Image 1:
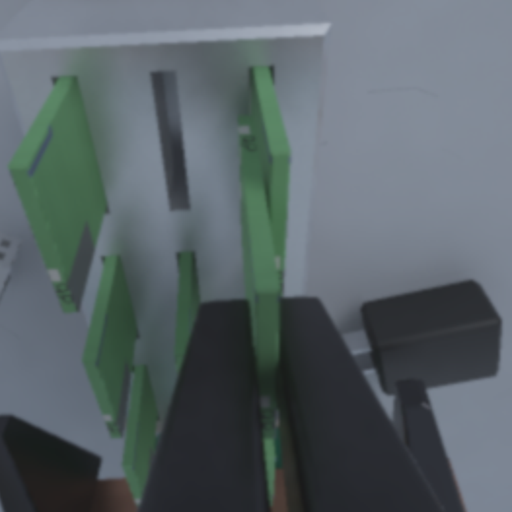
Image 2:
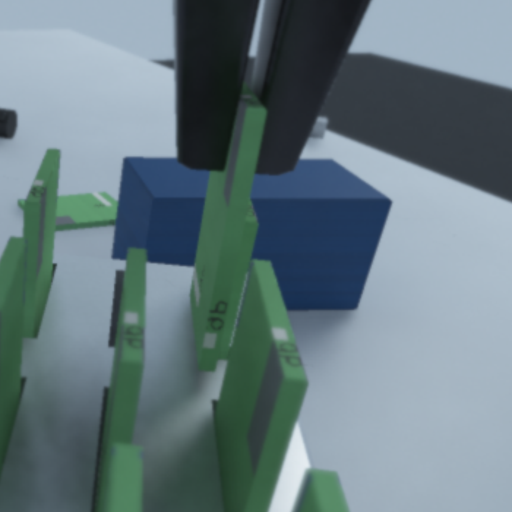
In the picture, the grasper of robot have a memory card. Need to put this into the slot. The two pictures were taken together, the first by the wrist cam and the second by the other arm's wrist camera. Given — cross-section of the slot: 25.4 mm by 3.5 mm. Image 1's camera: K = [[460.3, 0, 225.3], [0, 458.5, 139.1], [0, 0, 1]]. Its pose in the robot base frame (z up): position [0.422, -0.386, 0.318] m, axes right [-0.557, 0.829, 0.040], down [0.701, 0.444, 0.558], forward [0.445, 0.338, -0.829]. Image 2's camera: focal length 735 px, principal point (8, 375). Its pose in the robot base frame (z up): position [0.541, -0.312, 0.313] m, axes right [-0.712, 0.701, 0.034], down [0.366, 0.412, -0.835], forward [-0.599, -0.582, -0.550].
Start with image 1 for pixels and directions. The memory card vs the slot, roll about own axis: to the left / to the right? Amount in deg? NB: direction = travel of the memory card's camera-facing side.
0°

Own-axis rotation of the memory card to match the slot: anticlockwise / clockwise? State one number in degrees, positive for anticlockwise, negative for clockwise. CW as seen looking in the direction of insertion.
0

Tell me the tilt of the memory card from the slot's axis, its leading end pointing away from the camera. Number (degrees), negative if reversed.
+3

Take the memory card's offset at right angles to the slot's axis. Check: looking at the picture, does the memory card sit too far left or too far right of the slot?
Too far right

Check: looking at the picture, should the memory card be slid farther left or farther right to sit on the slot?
Farther left

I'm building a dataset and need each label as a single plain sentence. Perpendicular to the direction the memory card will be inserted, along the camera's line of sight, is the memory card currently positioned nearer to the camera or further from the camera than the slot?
It is positioned further from the camera.

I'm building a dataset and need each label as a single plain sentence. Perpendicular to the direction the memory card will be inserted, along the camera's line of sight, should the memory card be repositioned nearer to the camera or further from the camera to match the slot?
It should be repositioned nearer to the camera.

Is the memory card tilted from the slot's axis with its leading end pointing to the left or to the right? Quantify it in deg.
1° right

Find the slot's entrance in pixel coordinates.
(172, 147)

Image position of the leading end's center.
(246, 182)

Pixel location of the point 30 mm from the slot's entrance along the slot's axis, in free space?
(154, 326)

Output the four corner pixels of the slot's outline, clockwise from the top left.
(149, 71), (175, 70), (190, 210), (169, 211)

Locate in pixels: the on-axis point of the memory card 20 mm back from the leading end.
(256, 280)

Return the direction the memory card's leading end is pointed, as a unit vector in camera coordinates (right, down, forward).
[-0.02, -0.51, 0.86]

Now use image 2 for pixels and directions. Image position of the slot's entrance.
(124, 305)

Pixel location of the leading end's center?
(200, 330)

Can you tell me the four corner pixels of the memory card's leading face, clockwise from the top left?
(189, 296), (203, 297), (215, 373), (198, 371)

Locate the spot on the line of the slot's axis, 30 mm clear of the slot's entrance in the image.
(151, 98)

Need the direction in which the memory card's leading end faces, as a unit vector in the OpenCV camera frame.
[-0.03, 0.86, 0.50]

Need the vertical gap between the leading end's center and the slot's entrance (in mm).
0.8

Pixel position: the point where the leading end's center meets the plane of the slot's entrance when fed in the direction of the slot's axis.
(199, 335)

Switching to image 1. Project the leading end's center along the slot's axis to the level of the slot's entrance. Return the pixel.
(245, 178)
